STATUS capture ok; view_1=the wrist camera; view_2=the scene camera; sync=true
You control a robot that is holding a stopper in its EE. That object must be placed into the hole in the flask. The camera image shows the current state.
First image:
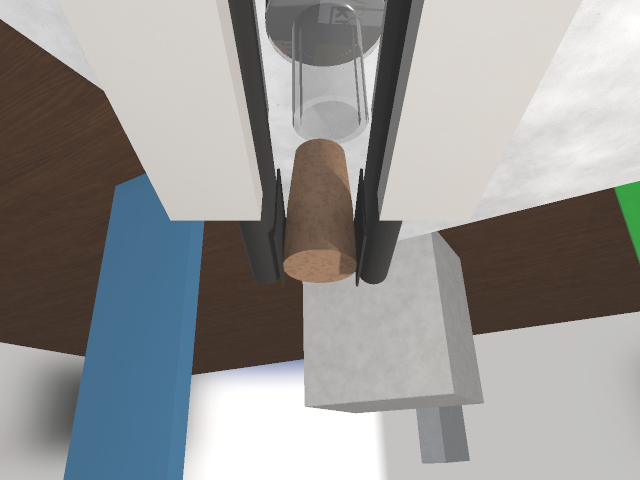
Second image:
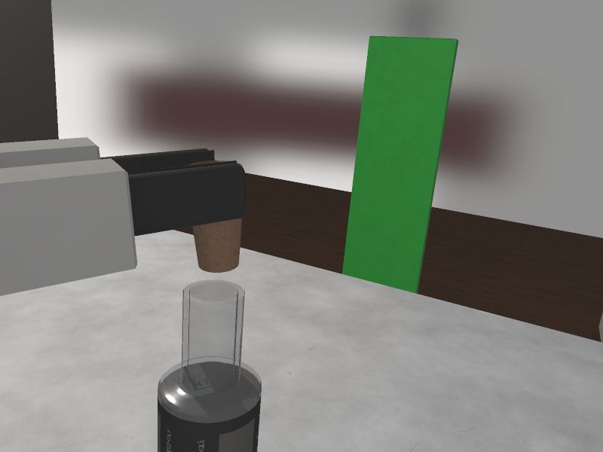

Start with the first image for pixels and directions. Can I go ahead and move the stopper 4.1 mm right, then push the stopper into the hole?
No. Swing the stopper's back end 5 degrees away from the camera, pivoting on its tip. Then make that move, and slide it straight in.
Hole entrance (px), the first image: x=330, y=121
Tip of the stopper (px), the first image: x=320, y=155
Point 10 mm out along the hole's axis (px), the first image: x=331, y=145
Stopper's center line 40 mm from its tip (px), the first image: x=320, y=260
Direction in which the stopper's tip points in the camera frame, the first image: [0.00, -0.87, 0.50]
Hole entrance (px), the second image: x=214, y=291
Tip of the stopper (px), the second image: x=218, y=264
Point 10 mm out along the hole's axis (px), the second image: x=214, y=270
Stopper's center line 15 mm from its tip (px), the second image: x=217, y=231
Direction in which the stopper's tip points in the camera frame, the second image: [-0.02, 0.94, 0.35]
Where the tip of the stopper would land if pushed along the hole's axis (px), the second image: x=217, y=295
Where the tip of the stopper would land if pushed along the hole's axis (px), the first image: x=318, y=121
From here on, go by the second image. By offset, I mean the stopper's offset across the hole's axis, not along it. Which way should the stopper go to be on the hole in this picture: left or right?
left
